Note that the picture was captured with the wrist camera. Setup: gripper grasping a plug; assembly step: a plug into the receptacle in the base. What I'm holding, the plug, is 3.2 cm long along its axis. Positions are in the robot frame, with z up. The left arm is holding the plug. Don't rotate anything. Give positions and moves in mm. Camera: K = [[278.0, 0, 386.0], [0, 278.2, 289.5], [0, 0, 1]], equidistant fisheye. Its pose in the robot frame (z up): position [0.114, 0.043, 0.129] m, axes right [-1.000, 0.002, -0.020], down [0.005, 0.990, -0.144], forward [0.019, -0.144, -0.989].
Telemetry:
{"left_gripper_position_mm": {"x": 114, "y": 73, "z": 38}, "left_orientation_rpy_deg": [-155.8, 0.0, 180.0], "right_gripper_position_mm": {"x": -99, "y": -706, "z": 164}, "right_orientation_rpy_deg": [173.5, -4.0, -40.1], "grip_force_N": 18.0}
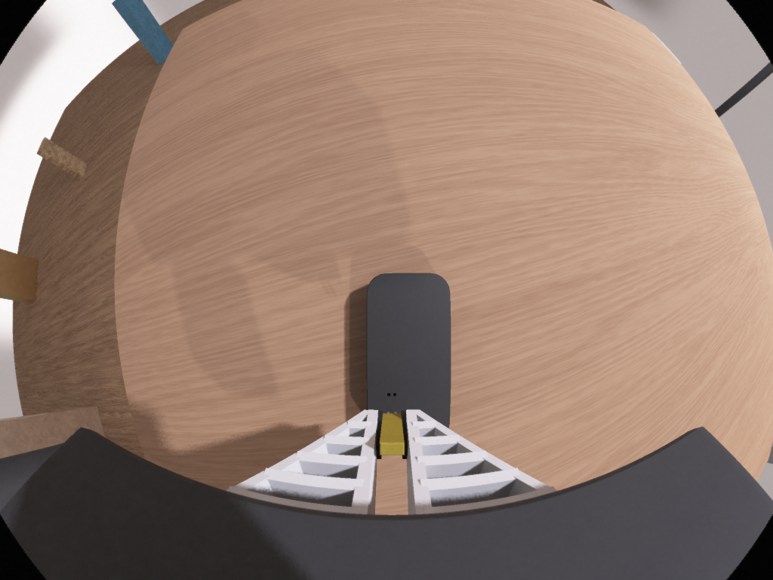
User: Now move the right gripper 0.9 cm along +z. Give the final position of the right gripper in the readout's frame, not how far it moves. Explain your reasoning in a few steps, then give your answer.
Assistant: Now at {"x": -99, "y": -706, "z": 164}
Move by {"x": 0, "y": 0, "z": 9}
x: -99 + 0 = -99
y: -706 + 0 = -706
z: 164 + 9 = 173
Answer: {"x": -99, "y": -706, "z": 173}
